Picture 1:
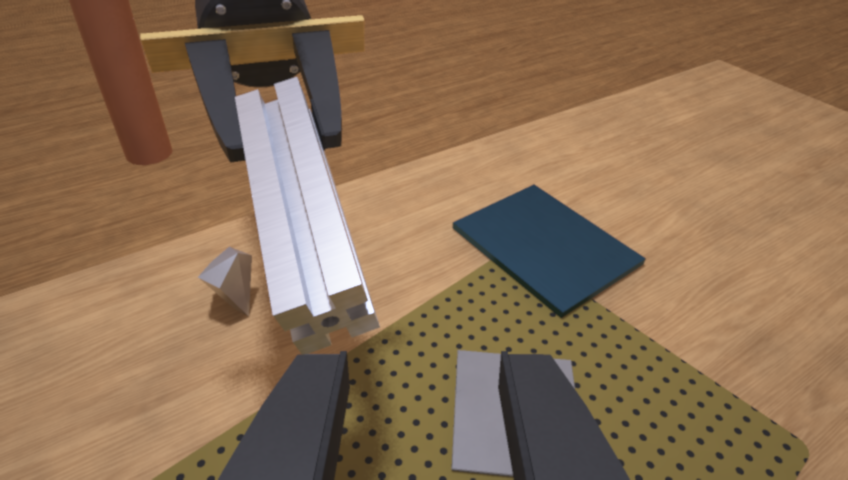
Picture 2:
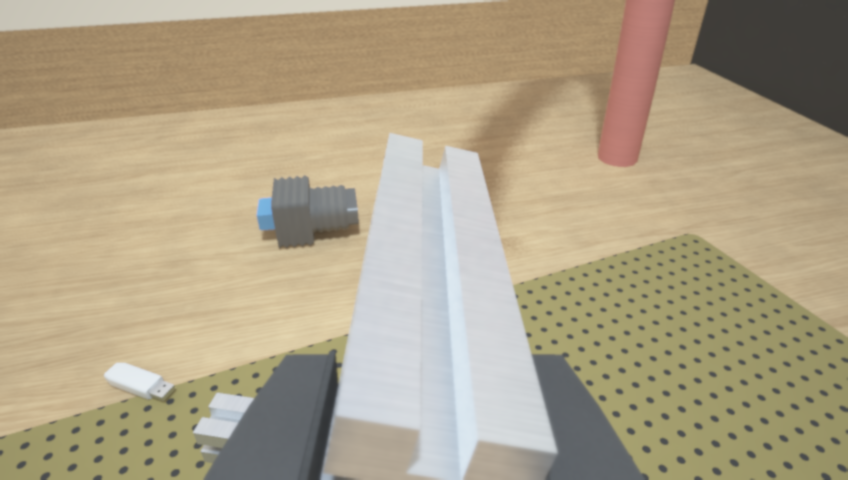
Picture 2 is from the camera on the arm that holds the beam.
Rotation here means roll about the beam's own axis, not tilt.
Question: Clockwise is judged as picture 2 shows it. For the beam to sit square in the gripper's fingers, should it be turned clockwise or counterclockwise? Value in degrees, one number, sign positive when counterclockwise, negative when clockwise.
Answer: +13

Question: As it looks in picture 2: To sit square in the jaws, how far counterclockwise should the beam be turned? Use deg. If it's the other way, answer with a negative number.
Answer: +13

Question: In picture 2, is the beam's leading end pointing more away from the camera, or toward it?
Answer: Away

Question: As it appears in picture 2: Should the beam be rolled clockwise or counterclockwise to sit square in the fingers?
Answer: Counterclockwise
